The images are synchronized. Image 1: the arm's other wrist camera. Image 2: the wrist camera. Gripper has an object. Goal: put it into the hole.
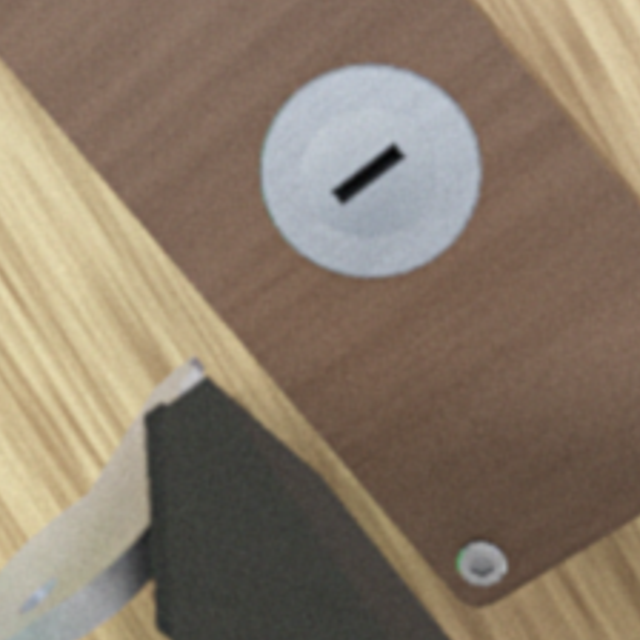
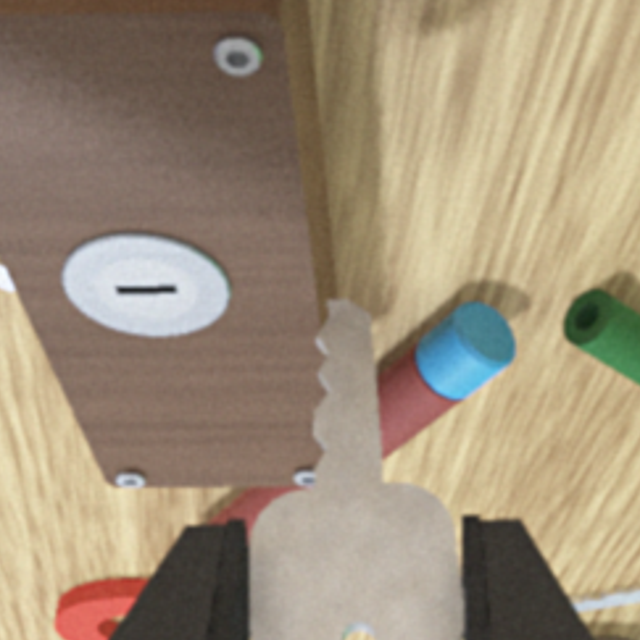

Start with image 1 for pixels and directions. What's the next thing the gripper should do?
Swing the object's rear end 2° to the right and 4° toward the viewer, pivoting on its tip. Shift the object 11 mm to the right and 27 mm toward the viewer. Then slide it straight in.
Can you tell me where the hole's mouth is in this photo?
(368, 174)
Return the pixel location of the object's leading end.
(191, 367)
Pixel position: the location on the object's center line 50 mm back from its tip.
(49, 611)
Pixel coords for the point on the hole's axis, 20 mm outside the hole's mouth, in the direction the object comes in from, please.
(359, 216)
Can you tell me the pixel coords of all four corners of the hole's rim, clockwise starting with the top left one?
(329, 191), (394, 141), (407, 156), (342, 206)
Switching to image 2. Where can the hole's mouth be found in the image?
(146, 289)
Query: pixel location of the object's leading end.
(338, 304)
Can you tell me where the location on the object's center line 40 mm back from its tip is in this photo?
(354, 565)
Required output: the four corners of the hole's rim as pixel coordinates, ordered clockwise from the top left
(114, 285), (176, 284), (178, 293), (117, 294)
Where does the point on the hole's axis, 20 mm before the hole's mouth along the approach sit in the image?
(130, 405)
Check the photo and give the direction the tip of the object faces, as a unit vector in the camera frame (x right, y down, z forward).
[-0.08, -0.83, 0.55]
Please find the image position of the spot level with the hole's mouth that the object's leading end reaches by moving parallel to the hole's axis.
(339, 268)
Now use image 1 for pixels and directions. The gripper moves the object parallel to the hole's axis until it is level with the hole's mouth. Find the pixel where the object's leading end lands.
(200, 349)
